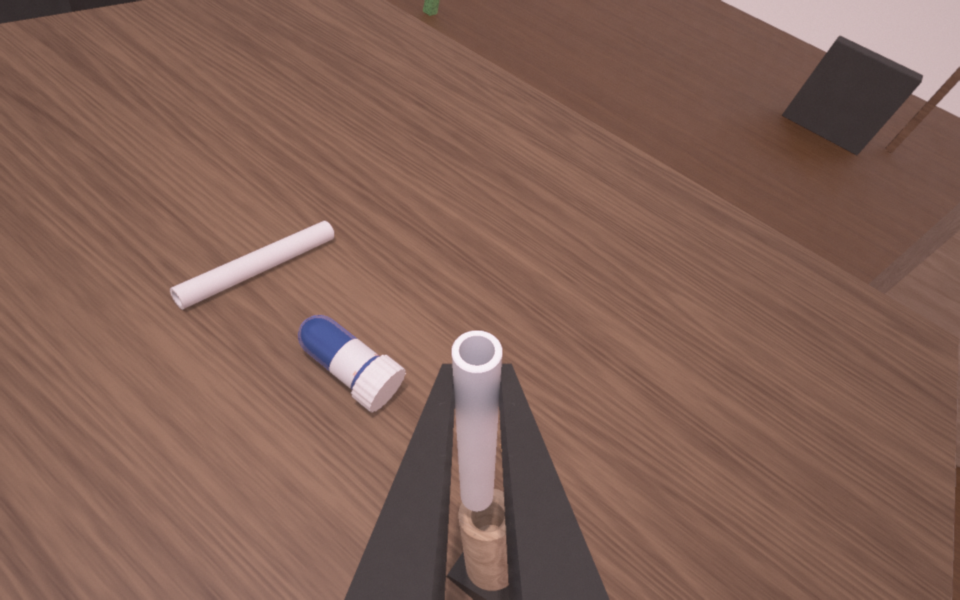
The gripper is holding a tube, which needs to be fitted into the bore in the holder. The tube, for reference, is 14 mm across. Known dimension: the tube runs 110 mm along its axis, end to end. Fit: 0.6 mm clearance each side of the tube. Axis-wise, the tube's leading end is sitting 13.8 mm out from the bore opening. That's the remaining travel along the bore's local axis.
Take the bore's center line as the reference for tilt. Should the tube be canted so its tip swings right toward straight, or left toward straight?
Right
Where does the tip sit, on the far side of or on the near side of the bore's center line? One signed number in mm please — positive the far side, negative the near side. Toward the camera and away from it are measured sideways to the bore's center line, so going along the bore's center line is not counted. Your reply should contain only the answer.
0
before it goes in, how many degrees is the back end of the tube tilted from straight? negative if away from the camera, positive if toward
+15°
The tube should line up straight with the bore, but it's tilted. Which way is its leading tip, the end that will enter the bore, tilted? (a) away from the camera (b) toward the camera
a
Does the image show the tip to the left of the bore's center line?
yes
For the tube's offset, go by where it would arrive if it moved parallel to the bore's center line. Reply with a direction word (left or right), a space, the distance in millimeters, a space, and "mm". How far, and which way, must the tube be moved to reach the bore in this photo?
right 4 mm
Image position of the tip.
x=476, y=494
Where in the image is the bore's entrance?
x=487, y=513
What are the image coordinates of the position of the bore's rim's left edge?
x=470, y=515
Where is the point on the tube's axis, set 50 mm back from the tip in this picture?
x=476, y=444
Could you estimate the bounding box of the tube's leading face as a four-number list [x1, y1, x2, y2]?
[460, 479, 493, 511]
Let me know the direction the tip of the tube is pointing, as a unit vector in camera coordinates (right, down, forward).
[0.00, 0.63, 0.77]
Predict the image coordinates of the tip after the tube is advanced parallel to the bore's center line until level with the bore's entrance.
x=479, y=513
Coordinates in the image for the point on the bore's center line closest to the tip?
x=485, y=494
